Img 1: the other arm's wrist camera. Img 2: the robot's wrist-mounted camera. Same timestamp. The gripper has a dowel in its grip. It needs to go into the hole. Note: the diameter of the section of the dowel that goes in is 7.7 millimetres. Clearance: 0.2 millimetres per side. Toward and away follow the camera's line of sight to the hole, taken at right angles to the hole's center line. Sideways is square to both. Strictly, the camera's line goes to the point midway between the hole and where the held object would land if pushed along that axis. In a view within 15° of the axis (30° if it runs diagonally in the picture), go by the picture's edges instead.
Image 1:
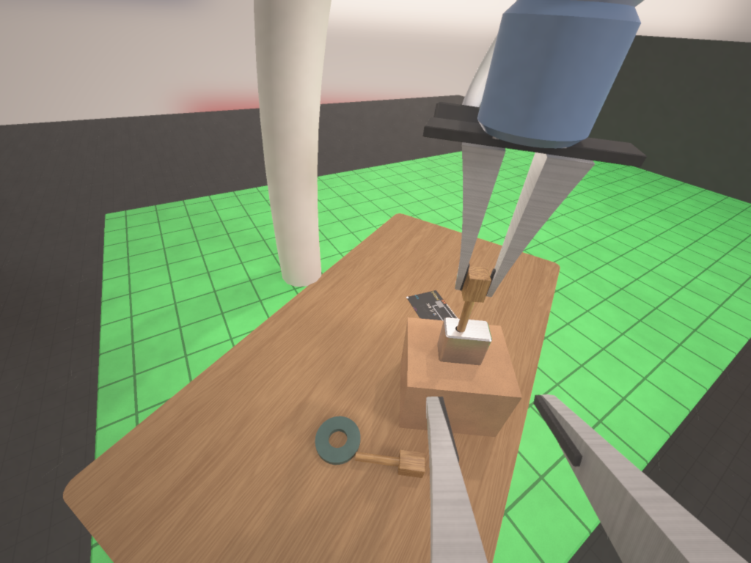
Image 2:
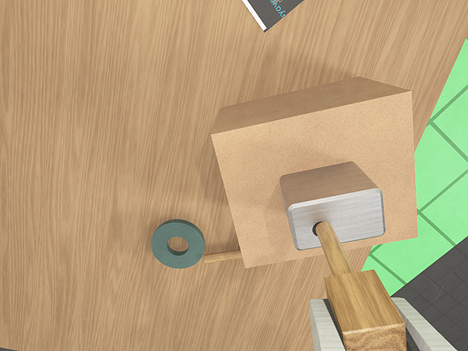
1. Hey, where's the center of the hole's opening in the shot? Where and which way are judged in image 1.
(459, 329)
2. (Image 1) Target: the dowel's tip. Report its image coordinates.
(461, 329)
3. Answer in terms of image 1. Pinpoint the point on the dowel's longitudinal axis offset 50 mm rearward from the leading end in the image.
(473, 288)
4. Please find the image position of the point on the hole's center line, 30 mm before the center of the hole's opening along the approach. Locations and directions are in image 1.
(467, 305)
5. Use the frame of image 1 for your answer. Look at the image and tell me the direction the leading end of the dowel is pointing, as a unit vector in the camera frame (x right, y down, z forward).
[-0.04, 0.76, 0.65]
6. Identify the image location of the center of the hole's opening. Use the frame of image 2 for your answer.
(321, 229)
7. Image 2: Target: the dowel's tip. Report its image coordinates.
(324, 229)
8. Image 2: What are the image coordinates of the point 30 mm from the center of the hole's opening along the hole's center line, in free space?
(338, 270)
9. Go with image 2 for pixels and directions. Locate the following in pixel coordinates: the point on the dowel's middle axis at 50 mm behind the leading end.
(358, 308)
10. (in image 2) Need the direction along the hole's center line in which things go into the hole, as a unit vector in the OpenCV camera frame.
[0.02, -0.36, 0.93]
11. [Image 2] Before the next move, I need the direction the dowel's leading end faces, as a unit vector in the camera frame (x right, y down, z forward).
[0.03, -0.36, 0.93]
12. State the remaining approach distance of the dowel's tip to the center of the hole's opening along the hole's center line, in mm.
0.2 mm
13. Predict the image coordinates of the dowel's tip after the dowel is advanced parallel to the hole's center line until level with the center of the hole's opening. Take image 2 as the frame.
(324, 229)
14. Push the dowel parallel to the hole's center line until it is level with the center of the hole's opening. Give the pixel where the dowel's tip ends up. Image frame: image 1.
(460, 329)
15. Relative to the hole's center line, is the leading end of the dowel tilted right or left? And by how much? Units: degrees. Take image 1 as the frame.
Right, 1°
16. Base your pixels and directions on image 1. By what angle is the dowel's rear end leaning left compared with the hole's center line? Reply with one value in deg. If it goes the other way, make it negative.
1
